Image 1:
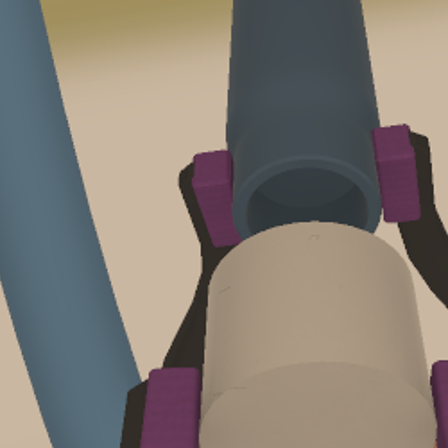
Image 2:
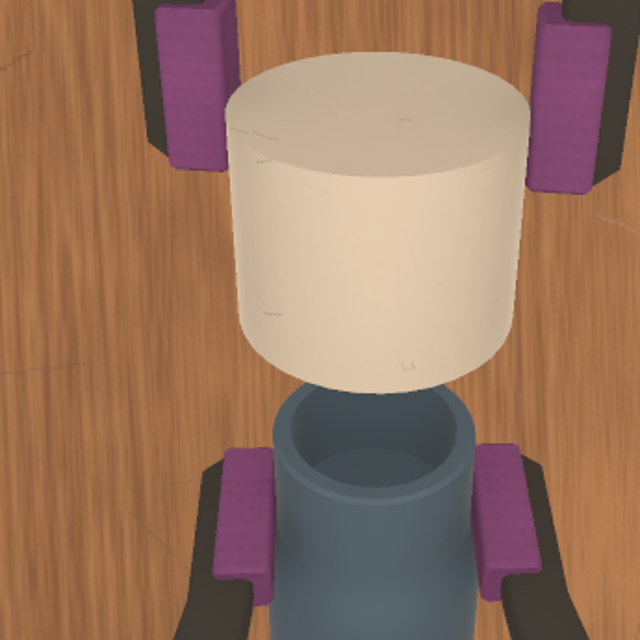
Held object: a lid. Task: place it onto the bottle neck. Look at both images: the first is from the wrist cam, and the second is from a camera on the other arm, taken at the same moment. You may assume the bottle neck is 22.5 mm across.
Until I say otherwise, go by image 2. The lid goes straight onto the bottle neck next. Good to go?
Yes. It's lined up and straight, so guide it straight on.
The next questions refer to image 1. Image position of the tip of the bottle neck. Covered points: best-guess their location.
(307, 214)
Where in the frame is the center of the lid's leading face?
(311, 295)
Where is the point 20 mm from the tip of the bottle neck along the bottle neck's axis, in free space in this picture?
(312, 317)
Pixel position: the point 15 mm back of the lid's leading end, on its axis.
(315, 386)
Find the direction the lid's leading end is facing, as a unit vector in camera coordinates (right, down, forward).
[-0.04, -0.59, 0.81]
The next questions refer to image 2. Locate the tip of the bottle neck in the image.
(374, 425)
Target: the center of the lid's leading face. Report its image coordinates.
(375, 306)
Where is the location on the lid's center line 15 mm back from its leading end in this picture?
(376, 178)
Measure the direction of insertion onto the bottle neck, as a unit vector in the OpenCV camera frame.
[0.00, 0.88, 0.48]
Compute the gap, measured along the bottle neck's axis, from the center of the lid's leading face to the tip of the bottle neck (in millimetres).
16
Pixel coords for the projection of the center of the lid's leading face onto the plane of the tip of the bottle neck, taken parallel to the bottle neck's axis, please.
(374, 425)
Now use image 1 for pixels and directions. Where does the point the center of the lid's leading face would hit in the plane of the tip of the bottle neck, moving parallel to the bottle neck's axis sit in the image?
(307, 214)
